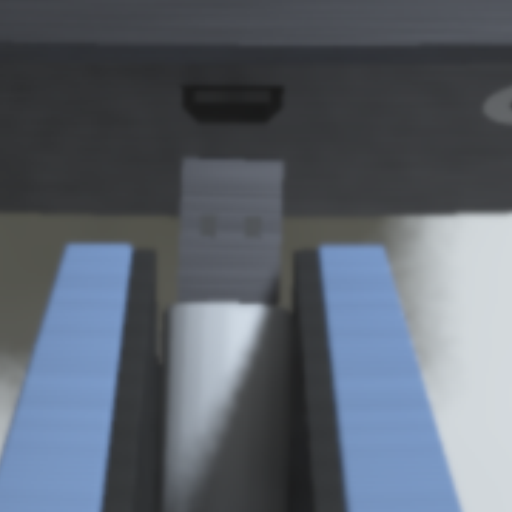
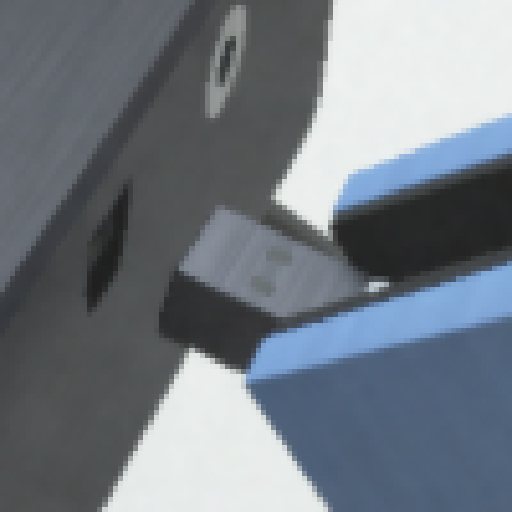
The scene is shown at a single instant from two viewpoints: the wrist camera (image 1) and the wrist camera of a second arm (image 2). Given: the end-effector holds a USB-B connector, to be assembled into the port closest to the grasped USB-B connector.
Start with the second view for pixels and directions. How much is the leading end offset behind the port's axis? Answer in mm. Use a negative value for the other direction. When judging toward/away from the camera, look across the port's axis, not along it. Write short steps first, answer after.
The second view: leading end at [182, 273], port at [107, 251]
The first view: leading end at [232, 165], port at [232, 105]
Let g be the gap along the axis, d the offset away from the second view's camera, and s the offset downward in the second view
s ≈ 0.0 mm
In the second view it looks 5.4 mm out along the axis: 0.97 g + 0.24 d = 5.4
In the first view it looks 0.0 mm across the axis (right is positive): 0.76 d - 0.65 s = 0.0
Solving: g = 5.6 mm, d = 0.0 mm
Answer: 0.0
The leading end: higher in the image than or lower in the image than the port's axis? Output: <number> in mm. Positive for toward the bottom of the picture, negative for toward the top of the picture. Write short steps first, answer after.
Leading end at [182, 273], port at [107, 251]
Gap along the axis ≈ 5.5 mm
Pushed straight in, it lands at [107, 251]
Its miss has a component of 0.2 px toward the top of the picture
Scale that way ≈ 14.22 px/mm
Offset = 0.2 / 14.22 = 0.0 mm
Answer: 0.0
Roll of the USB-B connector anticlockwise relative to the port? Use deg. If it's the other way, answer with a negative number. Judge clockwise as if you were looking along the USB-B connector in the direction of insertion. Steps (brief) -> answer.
Across its leading end, its midline runs from [169, 310] to [195, 235]
Matched to the port, that would run from [169, 310] to [195, 235]
So it's rolled about 0°
Answer: 0
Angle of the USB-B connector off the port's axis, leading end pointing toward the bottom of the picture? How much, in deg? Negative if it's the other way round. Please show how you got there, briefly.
Leading end at [182, 273]
10 mm back along its center line: [314, 335]
If it were straight, that would be at [321, 313]
The difference has a component of 22.6 px toward the bottom of the picture
At about 14.64 px/mm, that's 22.6 / 14.64 = 1.5 mm
Its rear end leans asin(1.5 / 10) = 9° that way, so its leading end points toward the top of the picture
Answer: -9
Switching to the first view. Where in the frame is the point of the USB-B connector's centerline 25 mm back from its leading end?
[223, 466]
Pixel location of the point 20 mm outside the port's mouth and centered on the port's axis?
[231, 333]
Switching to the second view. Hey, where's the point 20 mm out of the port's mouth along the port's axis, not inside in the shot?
[384, 332]
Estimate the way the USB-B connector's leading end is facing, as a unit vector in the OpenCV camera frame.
[-0.88, -0.40, 0.27]
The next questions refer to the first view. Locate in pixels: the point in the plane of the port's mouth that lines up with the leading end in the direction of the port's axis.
[233, 105]
